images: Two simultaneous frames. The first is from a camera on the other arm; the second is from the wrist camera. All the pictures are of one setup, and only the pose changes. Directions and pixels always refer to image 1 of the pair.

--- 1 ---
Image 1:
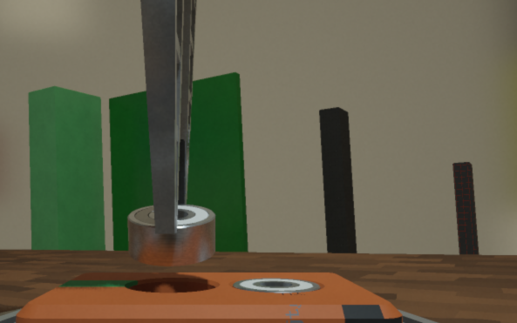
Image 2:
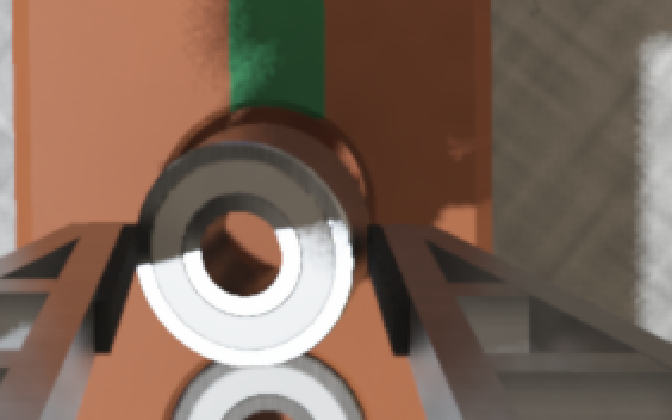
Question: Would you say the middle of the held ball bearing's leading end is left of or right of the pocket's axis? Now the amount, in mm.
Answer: 0.1 mm left
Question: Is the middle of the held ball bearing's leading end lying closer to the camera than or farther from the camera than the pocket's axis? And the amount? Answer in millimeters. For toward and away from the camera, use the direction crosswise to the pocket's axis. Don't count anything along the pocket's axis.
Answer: 0.1 mm closer
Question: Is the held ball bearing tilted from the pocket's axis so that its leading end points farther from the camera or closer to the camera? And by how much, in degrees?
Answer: 14.6° farther
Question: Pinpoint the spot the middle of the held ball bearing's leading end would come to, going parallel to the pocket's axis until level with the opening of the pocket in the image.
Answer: (172, 284)

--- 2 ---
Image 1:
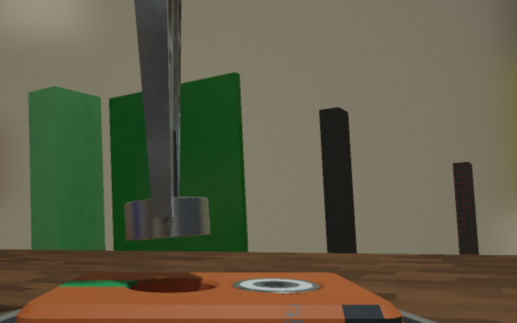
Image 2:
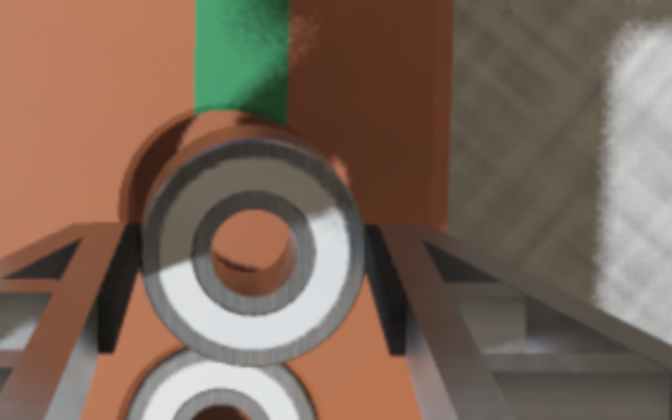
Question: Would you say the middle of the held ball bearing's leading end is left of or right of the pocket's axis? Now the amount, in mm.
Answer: 1.0 mm left
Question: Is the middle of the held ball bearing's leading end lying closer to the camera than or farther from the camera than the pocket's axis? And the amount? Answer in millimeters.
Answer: 2.6 mm farther
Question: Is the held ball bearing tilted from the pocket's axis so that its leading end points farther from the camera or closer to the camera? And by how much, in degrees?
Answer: 4.0° closer
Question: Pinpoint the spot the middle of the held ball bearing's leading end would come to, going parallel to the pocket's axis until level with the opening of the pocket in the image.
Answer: (168, 282)

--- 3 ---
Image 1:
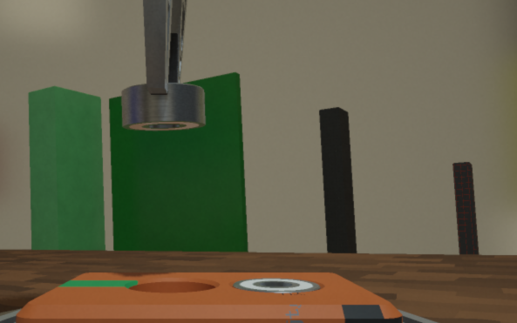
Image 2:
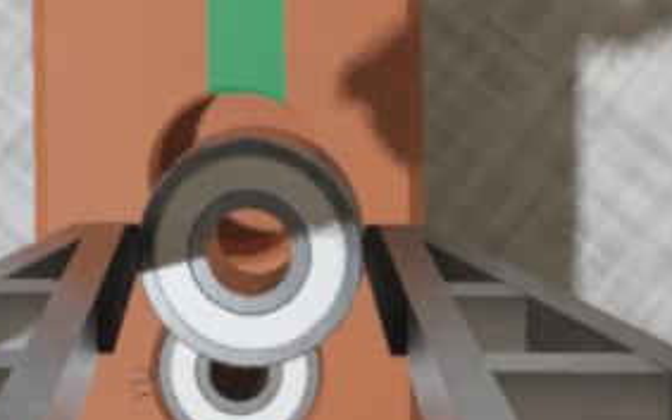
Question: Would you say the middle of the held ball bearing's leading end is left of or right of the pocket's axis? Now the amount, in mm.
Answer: 2.3 mm left
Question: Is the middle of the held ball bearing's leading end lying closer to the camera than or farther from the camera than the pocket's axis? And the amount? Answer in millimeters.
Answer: 4.0 mm farther
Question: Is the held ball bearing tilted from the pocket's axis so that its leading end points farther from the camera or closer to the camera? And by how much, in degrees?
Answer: 3.0° farther
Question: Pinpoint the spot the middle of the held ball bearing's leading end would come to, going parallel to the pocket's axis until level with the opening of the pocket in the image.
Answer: (163, 282)
